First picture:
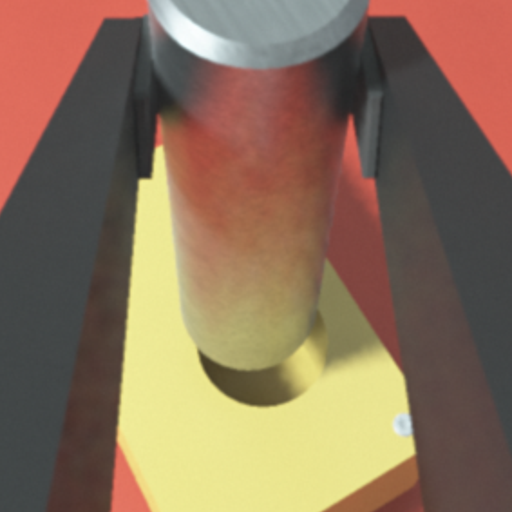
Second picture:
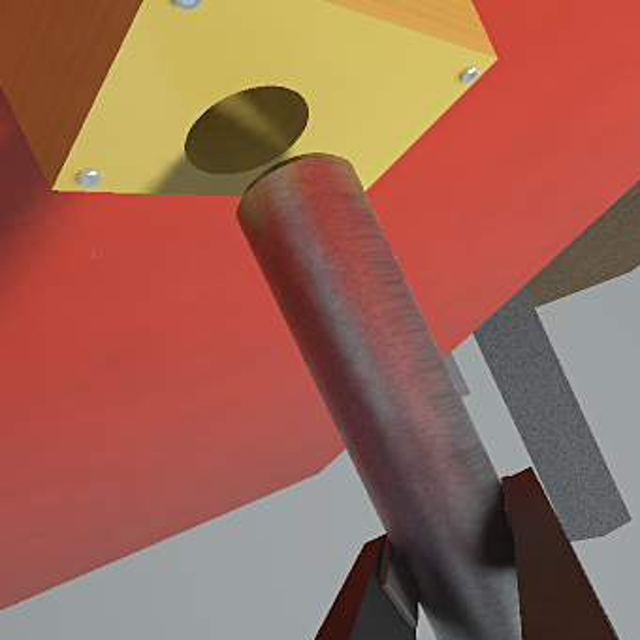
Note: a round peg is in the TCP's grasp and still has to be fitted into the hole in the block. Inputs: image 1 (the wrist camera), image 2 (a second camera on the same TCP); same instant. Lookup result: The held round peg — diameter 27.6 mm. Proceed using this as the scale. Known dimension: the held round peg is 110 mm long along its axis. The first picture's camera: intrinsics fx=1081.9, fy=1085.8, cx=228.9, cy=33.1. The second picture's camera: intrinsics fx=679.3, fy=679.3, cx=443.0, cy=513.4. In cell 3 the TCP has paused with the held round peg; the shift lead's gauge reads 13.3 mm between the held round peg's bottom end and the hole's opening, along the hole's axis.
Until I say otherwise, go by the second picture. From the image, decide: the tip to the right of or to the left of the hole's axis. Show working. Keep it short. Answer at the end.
Tip at x=292, y=187, hole at x=248, y=133
Gap along the axis ≈ 13.3 mm
Pushed straight in, it lands at x=265, y=130
Its miss has a component of 16.7 px right
Scale that way ≈ 4.67 px/mm
Offset = 16.7 / 4.67 = 3.6 mm
Final answer: Right
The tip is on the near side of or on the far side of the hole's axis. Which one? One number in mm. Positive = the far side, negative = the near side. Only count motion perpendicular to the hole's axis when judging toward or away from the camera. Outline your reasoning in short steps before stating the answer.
The second picture: tip at x=292, y=187, hole at x=248, y=133
The first picture: tip at x=248, y=305, hole at x=262, y=340
Let g be the gap along the axis, d the offset away from the second picture's camera, and s the offset to the right in the second picture
s ≈ 3.6 mm
In the second picture it looks 12.4 mm out along the axis: 0.87 g + 0.49 d - 0.01 s = 12.4
In the first picture it looks 6.6 mm out along the axis: 0.33 g + 0.93 d + 0.15 s = 6.6
Solving: g = 13.3 mm, d = 1.8 mm
Final answer: 1.8
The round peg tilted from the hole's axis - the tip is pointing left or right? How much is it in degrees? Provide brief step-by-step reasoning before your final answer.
Tip at x=292, y=187
50 mm back along its center line: x=392, y=398
If it were straight, that would be at x=392, y=398
The difference has a component of 0.0 px right
At about 4.55 px/mm, that's 0.0 / 4.55 = 0.0 mm
Its tail end leans asin(0.0 / 50) = 0° that way
Final answer: 0°
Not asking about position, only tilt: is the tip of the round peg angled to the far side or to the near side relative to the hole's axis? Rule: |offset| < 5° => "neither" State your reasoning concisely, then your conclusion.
If it were straight, the round peg would be seen about 65° from end-on
It's seen about 65° from end-on
Its tail end leans 65 - 65 = 0°
Final answer: neither
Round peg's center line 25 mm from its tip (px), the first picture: x=249, y=255
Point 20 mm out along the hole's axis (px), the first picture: x=264, y=305
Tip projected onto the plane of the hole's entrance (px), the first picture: x=247, y=328
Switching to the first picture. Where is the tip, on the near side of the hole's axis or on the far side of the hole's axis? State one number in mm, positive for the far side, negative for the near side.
2.4
